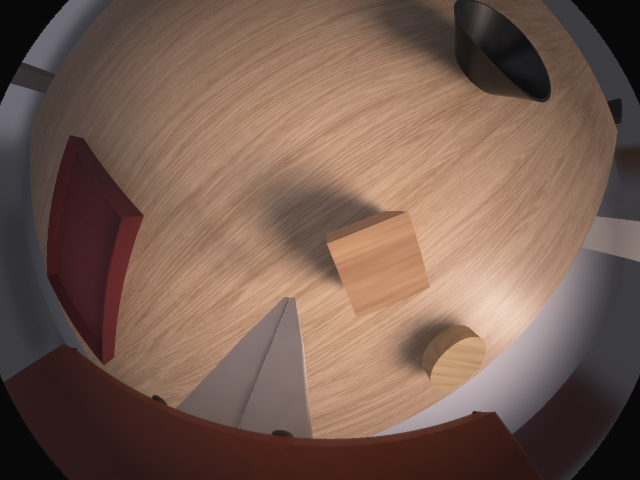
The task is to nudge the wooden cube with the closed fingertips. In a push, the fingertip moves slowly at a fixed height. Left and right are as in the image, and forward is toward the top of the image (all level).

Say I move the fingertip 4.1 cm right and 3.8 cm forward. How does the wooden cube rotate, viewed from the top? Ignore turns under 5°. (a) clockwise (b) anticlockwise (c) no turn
a
